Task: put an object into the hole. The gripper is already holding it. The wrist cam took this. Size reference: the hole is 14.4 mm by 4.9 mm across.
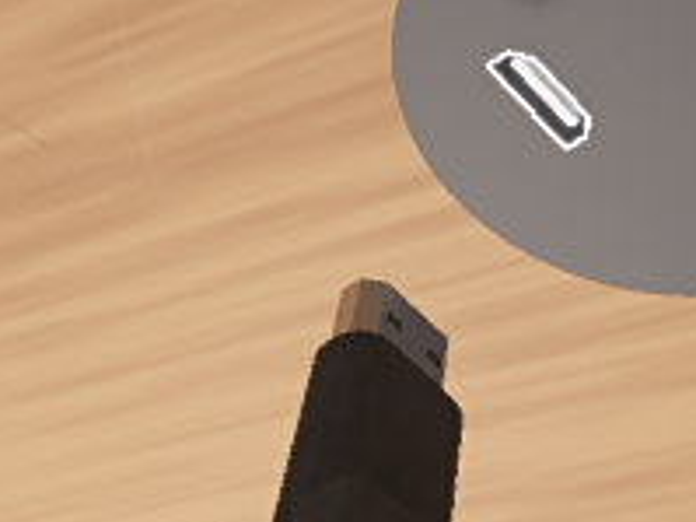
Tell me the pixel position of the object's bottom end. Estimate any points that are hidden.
(402,318)
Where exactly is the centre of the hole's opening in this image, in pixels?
(544,97)
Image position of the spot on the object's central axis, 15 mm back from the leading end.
(381,436)
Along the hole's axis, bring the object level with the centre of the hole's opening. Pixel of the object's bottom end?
(452,156)
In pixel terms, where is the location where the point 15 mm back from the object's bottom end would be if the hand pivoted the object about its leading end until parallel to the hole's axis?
(366,439)
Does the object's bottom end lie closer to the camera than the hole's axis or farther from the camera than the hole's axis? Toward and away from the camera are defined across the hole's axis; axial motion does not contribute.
farther
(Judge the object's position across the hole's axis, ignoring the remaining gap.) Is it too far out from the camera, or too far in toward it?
Too far out from the camera, 12.7 mm.
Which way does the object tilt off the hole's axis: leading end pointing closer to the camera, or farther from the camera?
farther
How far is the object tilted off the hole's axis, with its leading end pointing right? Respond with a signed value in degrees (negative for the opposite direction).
-5
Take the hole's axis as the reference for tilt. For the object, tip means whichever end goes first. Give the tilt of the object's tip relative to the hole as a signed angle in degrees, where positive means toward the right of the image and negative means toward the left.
-5°
